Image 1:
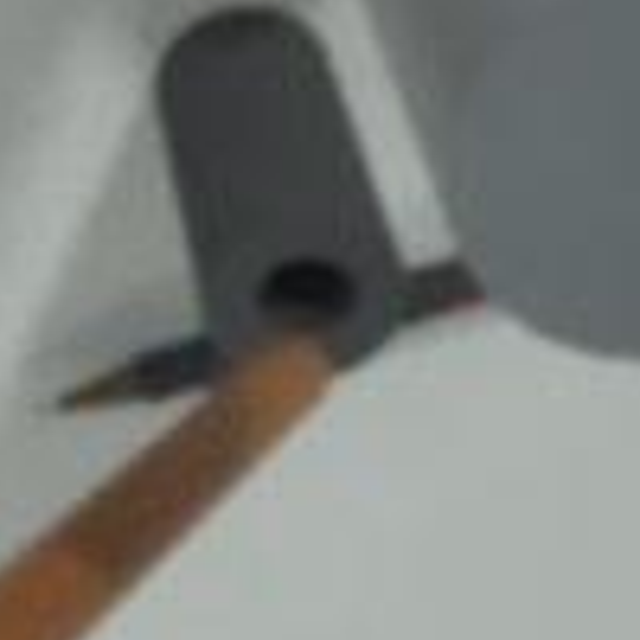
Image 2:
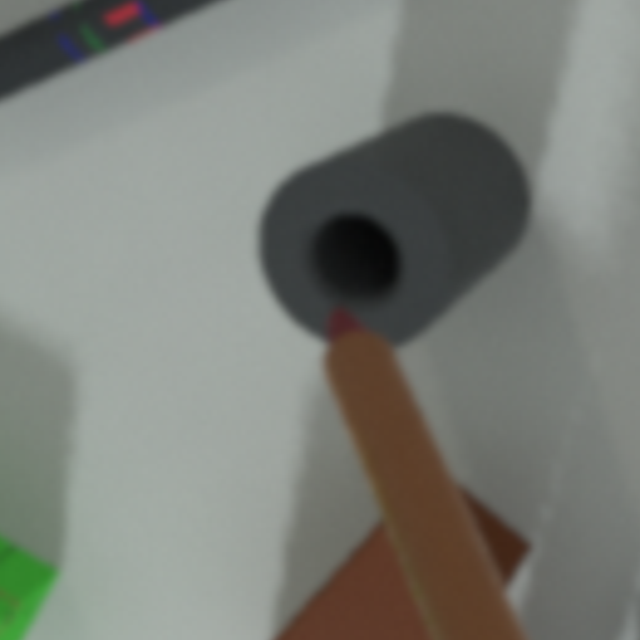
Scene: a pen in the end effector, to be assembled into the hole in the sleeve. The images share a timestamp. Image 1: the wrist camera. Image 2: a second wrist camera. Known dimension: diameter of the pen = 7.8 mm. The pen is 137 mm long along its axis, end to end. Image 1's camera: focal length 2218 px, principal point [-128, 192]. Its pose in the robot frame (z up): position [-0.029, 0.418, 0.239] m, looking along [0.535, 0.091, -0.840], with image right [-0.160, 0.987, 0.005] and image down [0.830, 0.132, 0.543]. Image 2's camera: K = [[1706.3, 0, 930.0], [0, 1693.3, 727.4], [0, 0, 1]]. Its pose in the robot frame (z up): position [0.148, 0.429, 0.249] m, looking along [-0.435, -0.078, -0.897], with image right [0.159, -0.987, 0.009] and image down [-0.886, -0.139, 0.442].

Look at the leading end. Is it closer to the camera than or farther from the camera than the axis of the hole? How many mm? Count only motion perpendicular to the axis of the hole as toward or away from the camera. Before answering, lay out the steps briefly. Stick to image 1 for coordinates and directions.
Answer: Image 1: leading end at [321, 348], hole at [305, 301]
Image 2: leading end at [333, 302], hole at [354, 258]
Let g be the gap along the axis, d the offset away from image 1's camera, and s the offset to the right in image 1
s ≈ 0.2 mm
In image 1 it looks 5.0 mm out along the axis: 0.61 g + 0.8 d = 5.0
In image 2 it looks 2.6 mm across the axis (down is positive): -0.98 d - 0.2 s = 2.6
Solving: g = 11.7 mm, d = -2.7 mm
Answer: closer, 2.7 mm
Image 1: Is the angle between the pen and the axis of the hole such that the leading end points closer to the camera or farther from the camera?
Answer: farther
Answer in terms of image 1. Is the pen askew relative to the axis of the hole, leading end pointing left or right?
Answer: right
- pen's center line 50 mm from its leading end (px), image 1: [171, 485]
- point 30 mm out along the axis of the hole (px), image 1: [358, 485]
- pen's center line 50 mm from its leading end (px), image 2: [456, 584]
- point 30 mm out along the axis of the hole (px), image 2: [267, 315]
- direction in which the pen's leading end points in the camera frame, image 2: [-0.44, -0.68, 0.59]
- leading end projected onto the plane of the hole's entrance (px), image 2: [363, 281]
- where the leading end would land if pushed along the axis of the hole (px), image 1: [302, 281]
